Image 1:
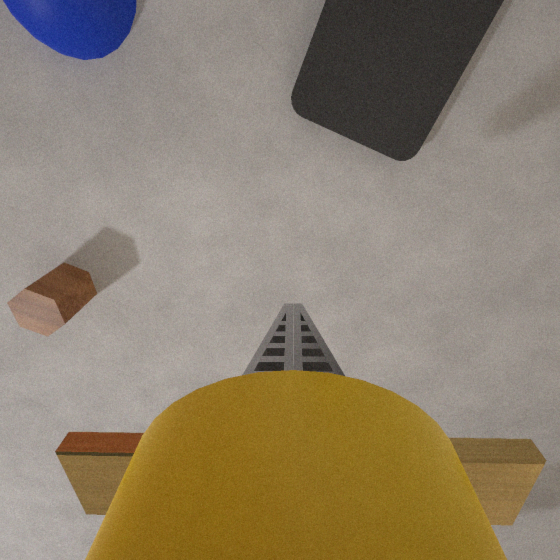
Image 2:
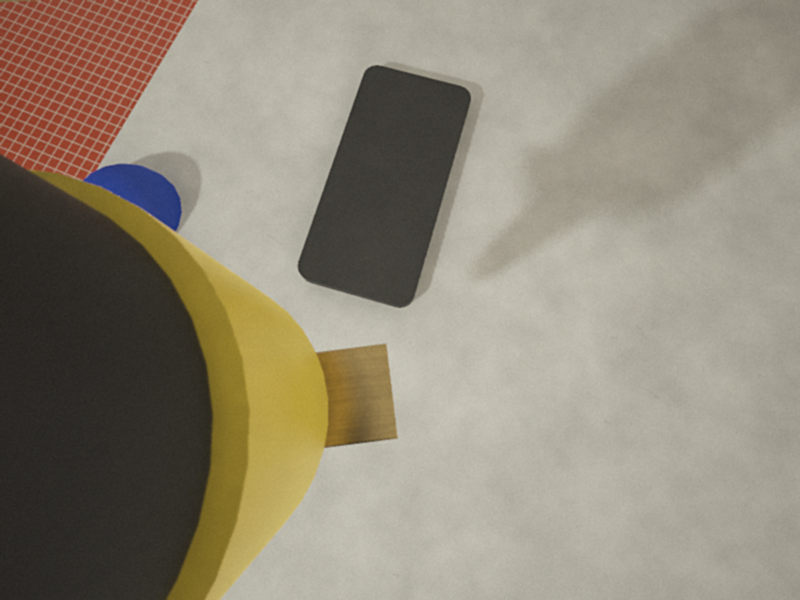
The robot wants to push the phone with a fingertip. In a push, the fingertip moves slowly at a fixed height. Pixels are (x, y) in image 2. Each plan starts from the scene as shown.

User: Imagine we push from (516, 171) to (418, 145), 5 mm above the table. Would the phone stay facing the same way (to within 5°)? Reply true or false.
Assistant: false

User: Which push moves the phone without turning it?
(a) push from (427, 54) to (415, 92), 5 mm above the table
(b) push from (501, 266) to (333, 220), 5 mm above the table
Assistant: (a)

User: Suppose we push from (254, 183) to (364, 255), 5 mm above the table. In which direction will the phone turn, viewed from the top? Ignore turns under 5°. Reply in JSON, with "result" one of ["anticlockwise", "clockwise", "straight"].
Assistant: {"result": "anticlockwise"}

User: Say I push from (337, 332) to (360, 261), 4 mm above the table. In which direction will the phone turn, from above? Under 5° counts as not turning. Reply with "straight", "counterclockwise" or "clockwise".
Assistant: straight

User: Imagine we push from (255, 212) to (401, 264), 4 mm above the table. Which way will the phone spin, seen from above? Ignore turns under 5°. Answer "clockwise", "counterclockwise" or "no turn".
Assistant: counterclockwise

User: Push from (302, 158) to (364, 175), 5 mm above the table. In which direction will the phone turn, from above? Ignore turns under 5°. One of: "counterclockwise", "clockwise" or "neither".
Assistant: neither

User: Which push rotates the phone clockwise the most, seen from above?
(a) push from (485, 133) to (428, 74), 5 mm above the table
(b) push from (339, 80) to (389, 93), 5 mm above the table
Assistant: (b)

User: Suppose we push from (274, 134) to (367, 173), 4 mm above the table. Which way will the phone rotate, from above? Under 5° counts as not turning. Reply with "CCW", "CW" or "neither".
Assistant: neither
